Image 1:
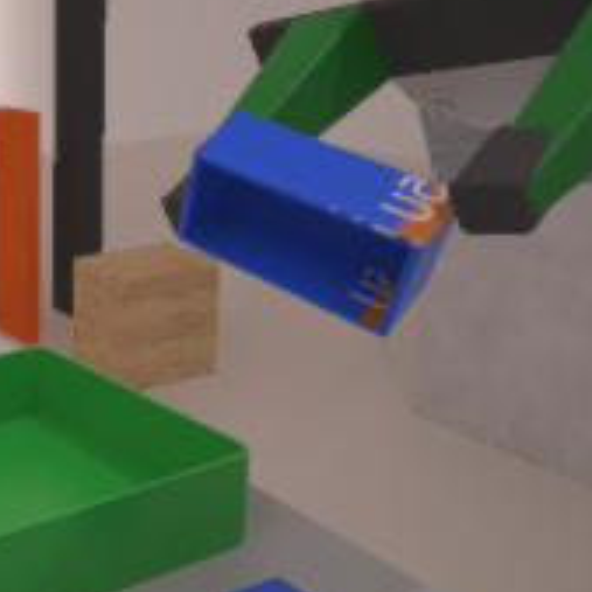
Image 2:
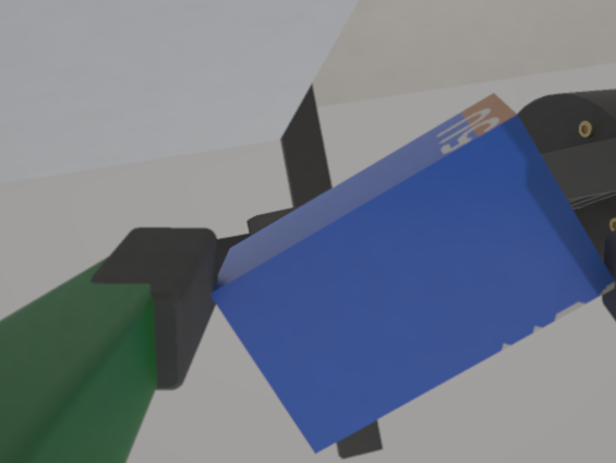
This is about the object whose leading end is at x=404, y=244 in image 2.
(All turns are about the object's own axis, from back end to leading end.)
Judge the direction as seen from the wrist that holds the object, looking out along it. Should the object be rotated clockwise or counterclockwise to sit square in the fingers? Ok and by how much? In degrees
Clockwise, 31.3 deg

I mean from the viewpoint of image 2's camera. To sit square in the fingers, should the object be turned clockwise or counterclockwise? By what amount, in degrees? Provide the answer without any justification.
Clockwise, 31.3 deg

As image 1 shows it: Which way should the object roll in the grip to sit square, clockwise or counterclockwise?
Counterclockwise
